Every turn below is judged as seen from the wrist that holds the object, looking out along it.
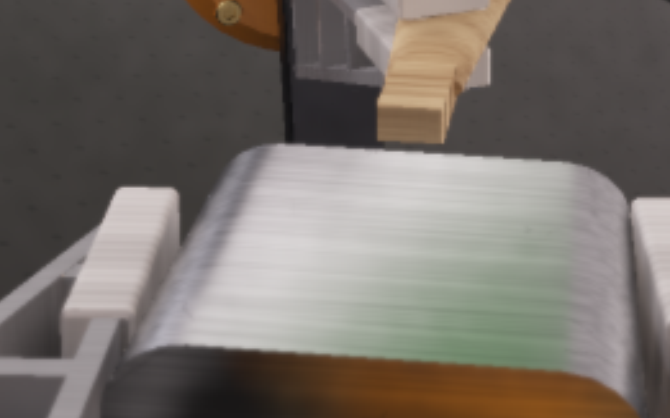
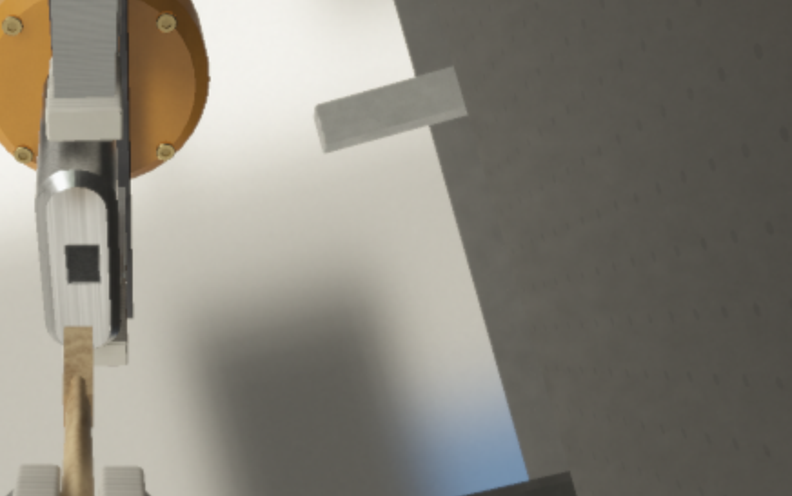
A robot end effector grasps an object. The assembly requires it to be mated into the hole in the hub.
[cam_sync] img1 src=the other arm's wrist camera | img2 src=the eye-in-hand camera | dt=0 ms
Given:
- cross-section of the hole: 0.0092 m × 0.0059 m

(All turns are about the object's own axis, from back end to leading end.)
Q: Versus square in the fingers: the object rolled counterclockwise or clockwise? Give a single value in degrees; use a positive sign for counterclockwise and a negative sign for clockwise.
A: 2
